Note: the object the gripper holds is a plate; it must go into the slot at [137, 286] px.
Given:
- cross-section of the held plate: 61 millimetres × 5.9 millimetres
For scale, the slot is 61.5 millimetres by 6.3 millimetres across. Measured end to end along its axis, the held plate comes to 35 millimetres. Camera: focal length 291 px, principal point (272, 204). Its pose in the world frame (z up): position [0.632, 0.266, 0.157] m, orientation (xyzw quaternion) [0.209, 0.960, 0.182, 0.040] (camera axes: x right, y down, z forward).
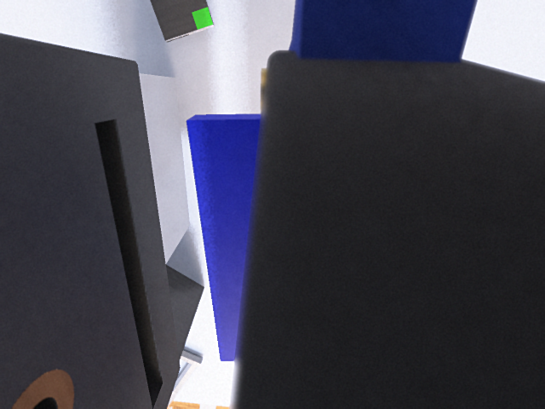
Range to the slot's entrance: 6.4 cm
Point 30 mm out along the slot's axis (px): (292, 288)
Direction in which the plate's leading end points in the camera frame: [-1.00, 0.01, 0.02]
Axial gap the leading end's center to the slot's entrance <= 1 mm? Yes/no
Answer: No
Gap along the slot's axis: 12.0 mm
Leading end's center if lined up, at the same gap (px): (199, 286)
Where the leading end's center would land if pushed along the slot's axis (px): (155, 257)
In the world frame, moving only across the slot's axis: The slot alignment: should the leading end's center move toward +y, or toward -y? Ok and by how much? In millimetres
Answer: +y, 0.4 mm
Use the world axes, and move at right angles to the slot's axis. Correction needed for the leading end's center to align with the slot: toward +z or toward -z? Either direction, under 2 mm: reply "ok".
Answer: +z
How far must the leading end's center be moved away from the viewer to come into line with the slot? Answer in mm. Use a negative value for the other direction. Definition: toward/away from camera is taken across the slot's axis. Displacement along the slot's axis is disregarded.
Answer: -7.6
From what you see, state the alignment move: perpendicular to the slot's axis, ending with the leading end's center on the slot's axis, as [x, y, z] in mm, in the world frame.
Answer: [0.2, 0.4, 9.5]
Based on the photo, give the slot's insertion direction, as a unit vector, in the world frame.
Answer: [0.90, -0.43, 0.00]
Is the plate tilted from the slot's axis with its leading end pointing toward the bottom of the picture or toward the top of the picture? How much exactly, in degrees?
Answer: Down, 1°
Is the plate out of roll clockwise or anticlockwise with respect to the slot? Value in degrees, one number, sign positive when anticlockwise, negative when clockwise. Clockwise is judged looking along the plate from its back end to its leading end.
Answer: 4
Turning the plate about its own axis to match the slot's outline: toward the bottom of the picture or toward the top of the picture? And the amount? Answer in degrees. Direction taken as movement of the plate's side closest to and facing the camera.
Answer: Up, 4°
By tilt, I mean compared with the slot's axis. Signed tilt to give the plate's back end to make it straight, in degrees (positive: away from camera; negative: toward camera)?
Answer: +2°
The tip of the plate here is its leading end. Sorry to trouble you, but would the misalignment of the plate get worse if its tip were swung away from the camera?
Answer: Yes
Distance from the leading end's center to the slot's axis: 9.5 mm
